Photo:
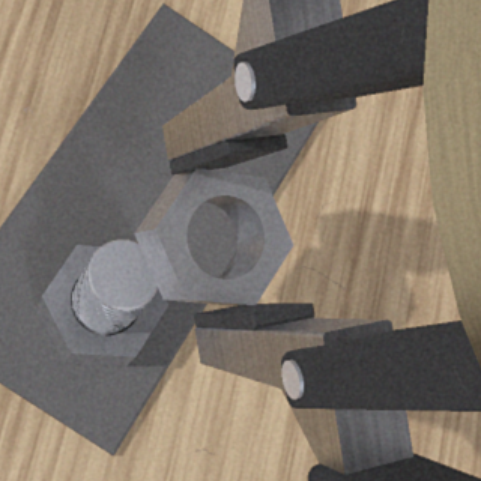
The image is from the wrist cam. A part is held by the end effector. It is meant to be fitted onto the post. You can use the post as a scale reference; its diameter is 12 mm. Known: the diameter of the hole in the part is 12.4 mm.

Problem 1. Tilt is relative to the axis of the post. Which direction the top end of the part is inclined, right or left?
It is inclined to the right.

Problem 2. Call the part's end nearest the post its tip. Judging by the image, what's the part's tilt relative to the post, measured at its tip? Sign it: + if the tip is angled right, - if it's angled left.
-8°

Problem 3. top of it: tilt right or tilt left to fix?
left

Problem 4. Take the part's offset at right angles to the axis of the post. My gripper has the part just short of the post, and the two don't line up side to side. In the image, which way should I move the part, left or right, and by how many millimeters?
Left, 10.9 mm

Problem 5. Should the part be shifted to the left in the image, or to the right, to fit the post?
It should be shifted to the left.

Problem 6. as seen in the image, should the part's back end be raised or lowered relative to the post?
it should be raised.

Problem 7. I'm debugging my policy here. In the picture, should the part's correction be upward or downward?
Downward

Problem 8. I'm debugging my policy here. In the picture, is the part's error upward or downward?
Upward

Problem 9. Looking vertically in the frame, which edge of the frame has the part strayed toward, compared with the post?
The top edge
